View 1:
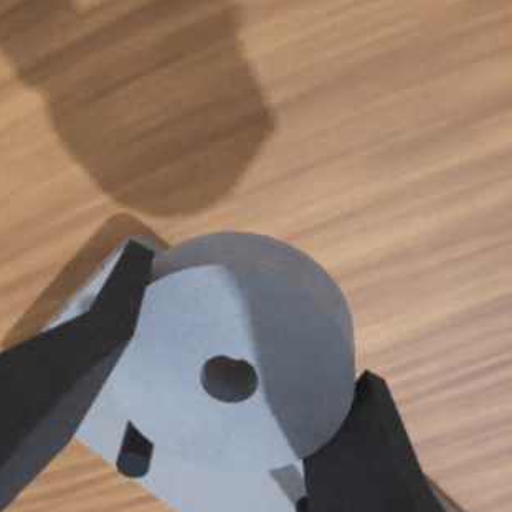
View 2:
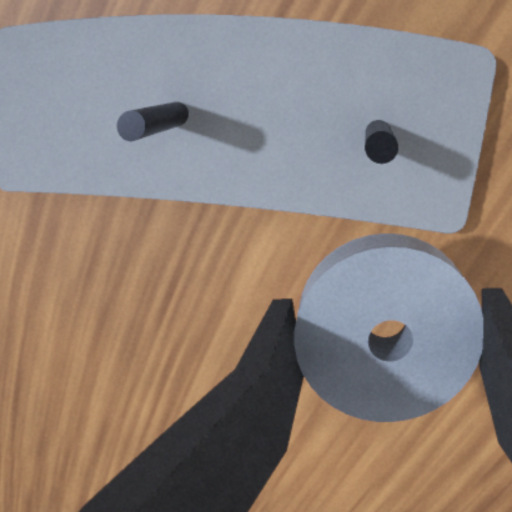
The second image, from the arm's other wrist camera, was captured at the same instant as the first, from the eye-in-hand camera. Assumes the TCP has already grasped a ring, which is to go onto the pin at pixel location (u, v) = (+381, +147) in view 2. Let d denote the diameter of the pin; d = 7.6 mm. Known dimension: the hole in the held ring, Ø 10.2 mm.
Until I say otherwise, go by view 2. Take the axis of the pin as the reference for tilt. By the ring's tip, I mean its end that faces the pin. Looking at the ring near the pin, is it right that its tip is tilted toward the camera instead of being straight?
No
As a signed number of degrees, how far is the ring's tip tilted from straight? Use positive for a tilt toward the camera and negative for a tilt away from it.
-4.1°
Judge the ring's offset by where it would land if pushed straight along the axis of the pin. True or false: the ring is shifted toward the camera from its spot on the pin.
False
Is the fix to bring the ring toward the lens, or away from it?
Toward the lens, 41.6 mm.
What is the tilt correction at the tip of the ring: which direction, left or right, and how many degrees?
Right, 3.2°
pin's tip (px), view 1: (132, 465)
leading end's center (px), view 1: (238, 336)
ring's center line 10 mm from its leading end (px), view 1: (231, 366)
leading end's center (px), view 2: (385, 318)
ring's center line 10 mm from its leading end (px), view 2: (389, 334)
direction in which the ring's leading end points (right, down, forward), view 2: [-0.02, -0.40, 0.91]
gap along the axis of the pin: 2.1 mm
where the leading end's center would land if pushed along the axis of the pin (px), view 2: (385, 314)
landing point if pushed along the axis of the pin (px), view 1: (239, 331)
